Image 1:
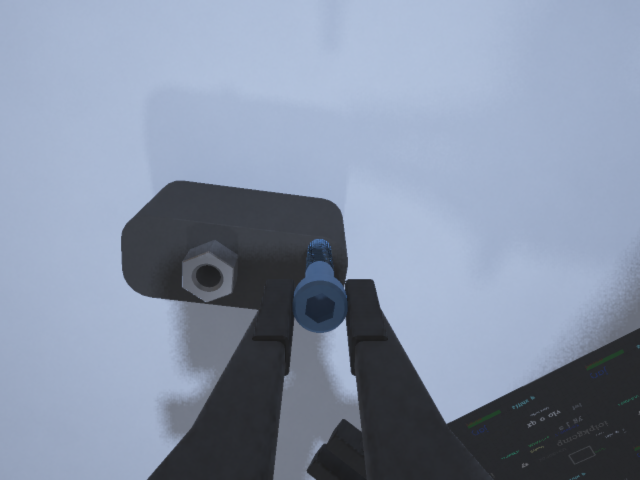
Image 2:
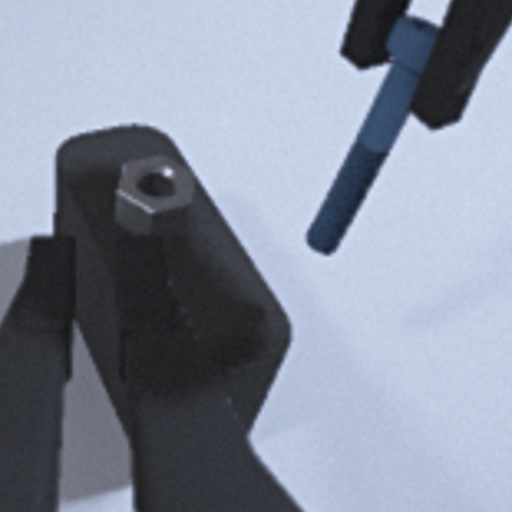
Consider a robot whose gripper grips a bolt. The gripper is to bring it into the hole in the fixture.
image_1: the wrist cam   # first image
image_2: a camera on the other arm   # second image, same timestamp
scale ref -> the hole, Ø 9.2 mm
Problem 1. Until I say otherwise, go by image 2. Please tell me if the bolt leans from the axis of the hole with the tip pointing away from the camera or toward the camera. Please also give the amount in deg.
Toward, 8°
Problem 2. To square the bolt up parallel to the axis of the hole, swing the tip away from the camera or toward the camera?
Away
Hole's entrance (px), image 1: (207, 277)
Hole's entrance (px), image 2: (157, 181)
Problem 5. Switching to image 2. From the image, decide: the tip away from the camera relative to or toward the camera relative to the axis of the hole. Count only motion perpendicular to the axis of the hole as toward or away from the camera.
Toward
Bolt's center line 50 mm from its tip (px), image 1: (319, 302)
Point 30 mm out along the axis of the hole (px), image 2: (171, 83)
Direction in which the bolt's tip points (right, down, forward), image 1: [0.00, -0.22, 0.98]
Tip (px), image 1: (319, 249)
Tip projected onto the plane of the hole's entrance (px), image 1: (319, 237)
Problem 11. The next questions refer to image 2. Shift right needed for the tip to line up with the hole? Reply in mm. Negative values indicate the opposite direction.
-40.6
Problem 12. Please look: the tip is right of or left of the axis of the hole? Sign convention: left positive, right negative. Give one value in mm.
-40.6
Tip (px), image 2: (320, 243)
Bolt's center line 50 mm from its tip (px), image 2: (420, 47)
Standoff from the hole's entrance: 10.2 mm
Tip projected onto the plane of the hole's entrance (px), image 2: (308, 273)
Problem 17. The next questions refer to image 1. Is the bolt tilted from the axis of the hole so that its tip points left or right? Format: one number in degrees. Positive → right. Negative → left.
3
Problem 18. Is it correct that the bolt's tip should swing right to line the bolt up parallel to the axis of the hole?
No
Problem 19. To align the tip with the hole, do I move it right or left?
Left
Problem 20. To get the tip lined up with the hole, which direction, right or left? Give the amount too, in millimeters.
Left, 35.0 mm
